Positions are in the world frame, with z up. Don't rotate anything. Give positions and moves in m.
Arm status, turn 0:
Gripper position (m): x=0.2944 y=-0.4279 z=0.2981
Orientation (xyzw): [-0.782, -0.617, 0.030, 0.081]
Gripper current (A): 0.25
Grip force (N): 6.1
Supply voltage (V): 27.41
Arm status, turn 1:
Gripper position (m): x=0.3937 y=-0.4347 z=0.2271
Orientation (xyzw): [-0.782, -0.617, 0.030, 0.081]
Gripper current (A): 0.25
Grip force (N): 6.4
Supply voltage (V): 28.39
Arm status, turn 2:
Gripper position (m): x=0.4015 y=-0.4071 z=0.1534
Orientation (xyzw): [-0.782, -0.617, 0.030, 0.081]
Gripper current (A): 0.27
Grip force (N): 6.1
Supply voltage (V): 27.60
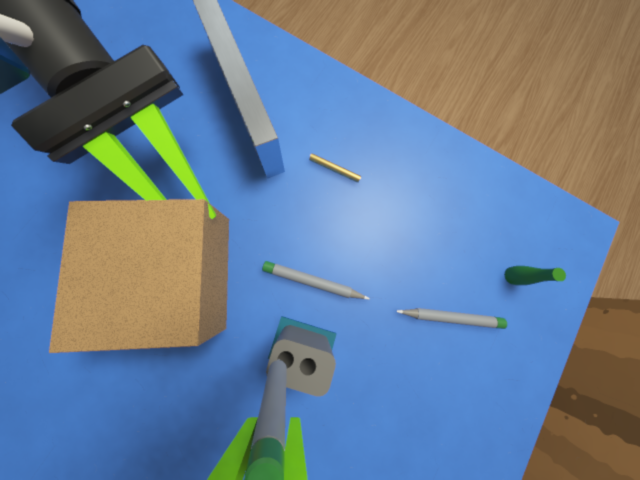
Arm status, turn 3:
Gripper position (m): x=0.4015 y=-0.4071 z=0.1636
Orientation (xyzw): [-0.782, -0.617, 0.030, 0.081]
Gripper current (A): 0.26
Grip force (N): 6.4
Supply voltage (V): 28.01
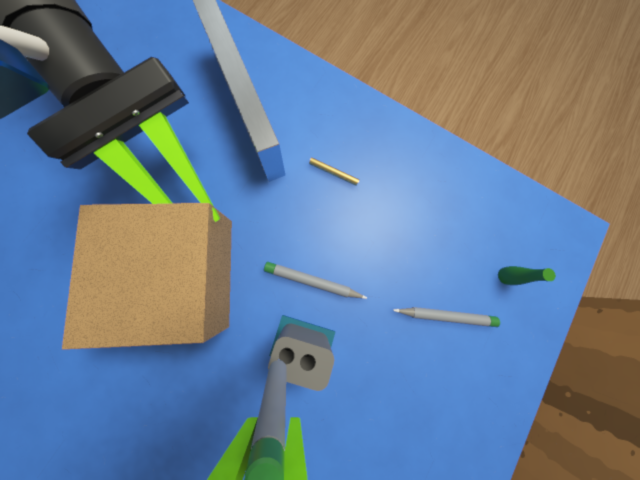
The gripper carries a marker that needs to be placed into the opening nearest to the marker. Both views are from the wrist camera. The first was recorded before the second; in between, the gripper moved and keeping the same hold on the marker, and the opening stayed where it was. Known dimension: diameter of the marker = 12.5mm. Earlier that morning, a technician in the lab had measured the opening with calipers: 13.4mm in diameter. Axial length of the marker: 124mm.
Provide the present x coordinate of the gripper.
0.4015
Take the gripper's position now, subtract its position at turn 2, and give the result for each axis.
x=0.0000 y=0.0000 z=0.0102
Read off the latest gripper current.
0.26 A
